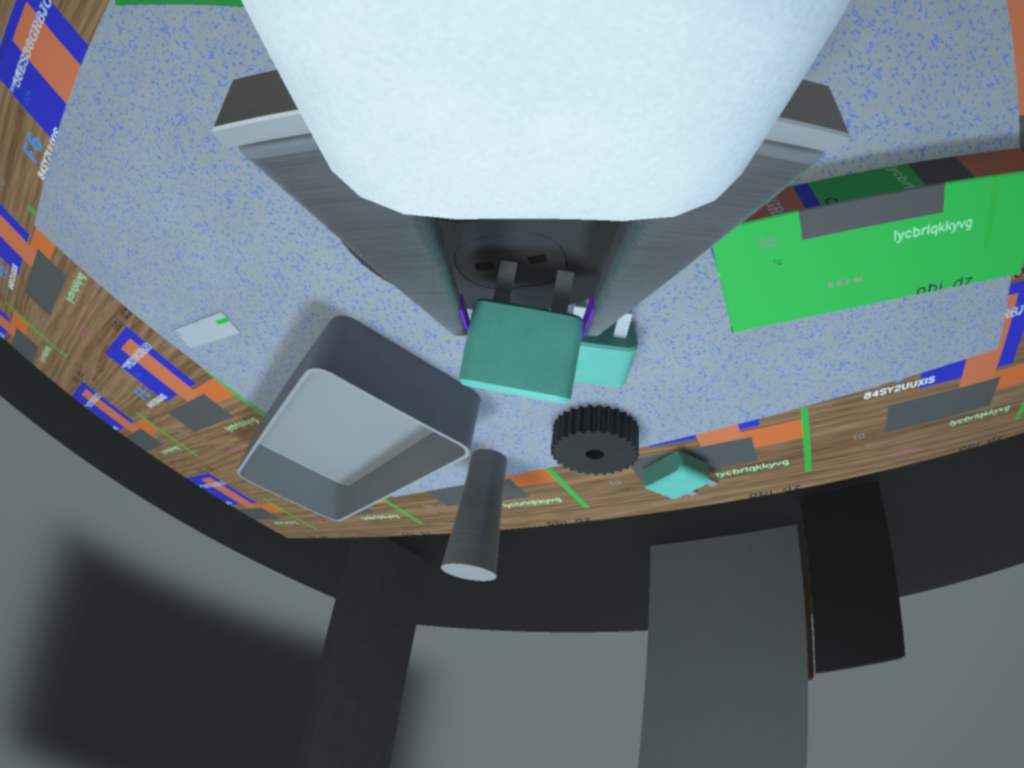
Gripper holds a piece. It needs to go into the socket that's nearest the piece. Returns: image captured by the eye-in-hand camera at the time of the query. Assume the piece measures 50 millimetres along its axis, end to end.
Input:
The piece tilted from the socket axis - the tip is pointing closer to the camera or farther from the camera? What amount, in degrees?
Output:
18° closer
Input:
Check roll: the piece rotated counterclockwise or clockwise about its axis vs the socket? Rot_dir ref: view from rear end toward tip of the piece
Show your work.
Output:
Across its tip, its midline runs from [501, 260] to [573, 273]
Matched to the socket, that would run from [503, 264] to [573, 269]
So it's rolled about 17° clockwise
=> Clockwise
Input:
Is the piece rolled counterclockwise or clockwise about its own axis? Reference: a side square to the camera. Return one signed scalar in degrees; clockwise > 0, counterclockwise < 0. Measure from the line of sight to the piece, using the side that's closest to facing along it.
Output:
-3
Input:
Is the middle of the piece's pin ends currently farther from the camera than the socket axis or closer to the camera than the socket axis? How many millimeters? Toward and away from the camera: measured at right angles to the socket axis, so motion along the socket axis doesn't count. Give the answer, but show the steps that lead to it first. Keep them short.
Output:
Tip at [537, 266], socket at [510, 262]
Gap along the axis ≈ 4.1 mm
Pushed straight in, it lands at [538, 258]
Its miss has a component of 6.1 px closer to the camera
Scale that way ≈ 1.5 px/mm
Offset = 6.1 / 1.5 = 4.1 mm
=> 4.1 mm closer
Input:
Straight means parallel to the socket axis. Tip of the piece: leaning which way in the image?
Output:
Right
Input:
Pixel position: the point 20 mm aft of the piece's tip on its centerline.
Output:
[528, 316]
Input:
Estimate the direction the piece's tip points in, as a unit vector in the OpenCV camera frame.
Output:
[0.18, -0.98, 0.06]
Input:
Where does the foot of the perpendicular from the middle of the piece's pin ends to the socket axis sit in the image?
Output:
[509, 271]
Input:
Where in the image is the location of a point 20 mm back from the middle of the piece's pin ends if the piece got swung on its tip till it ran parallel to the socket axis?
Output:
[535, 311]
